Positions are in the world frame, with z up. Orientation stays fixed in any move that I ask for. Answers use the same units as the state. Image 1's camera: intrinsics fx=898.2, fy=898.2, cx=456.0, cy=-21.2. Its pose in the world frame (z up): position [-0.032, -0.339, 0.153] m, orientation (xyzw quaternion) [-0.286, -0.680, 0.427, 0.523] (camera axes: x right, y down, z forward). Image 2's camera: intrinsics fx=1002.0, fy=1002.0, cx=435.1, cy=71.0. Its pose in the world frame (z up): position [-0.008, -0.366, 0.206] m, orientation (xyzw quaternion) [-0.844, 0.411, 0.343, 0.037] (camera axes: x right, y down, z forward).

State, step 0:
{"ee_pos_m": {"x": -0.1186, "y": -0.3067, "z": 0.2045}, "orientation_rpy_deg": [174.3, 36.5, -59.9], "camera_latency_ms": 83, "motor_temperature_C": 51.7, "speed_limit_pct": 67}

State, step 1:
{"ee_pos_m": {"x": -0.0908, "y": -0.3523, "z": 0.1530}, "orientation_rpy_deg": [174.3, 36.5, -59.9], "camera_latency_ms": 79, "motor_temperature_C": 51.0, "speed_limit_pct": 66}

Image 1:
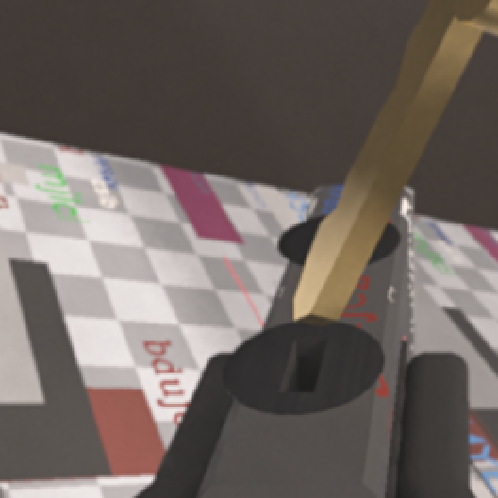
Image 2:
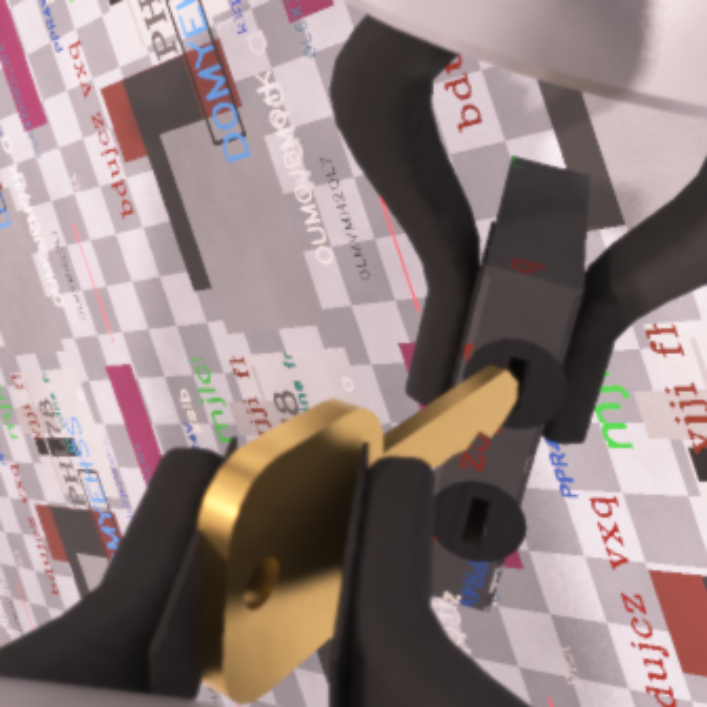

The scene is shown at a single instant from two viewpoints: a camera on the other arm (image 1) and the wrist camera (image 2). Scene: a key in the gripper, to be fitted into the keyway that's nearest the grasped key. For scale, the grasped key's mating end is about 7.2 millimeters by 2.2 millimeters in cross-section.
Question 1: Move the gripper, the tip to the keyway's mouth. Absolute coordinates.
{"x": -0.0958, "y": -0.3518, "z": 0.1466}
